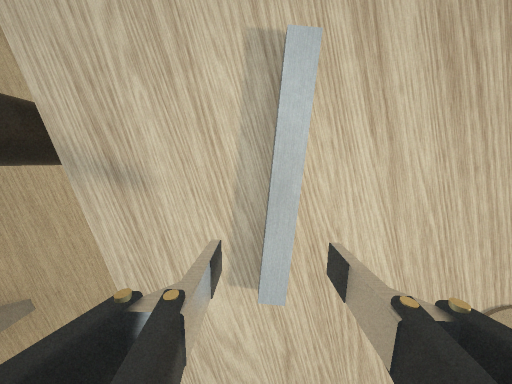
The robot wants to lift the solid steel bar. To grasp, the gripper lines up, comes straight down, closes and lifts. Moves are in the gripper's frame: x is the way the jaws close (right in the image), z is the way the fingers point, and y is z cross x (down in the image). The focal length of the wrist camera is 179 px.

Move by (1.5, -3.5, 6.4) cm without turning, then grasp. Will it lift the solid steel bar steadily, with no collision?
No.
